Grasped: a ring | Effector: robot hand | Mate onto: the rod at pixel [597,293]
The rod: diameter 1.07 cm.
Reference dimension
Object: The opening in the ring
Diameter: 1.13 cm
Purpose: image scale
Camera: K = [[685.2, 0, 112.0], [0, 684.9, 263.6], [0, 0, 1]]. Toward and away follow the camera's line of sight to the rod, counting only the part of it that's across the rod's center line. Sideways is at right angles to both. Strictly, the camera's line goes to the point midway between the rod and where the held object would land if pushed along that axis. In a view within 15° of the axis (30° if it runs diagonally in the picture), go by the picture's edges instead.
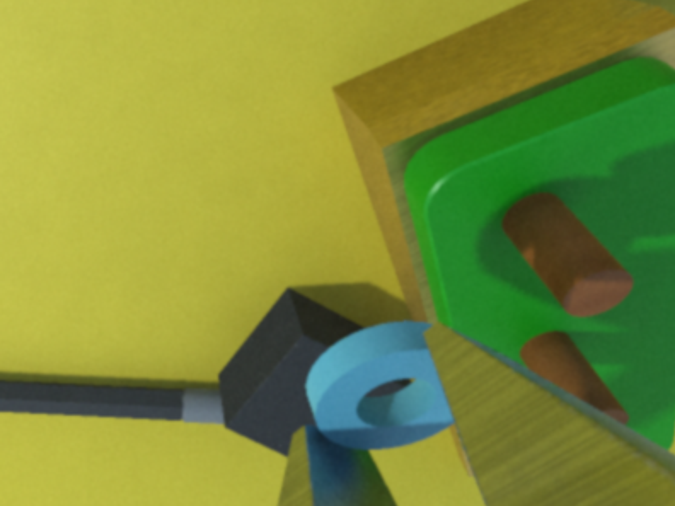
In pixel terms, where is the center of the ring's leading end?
(383, 373)
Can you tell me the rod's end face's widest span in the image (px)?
75 px
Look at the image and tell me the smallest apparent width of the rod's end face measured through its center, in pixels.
38 px
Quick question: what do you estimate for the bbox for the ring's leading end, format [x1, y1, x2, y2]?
[306, 320, 462, 419]
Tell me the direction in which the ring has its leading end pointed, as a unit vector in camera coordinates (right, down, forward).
[-0.04, -0.66, 0.75]
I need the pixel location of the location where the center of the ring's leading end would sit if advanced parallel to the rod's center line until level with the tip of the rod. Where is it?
(355, 313)
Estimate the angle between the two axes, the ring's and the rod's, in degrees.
1°
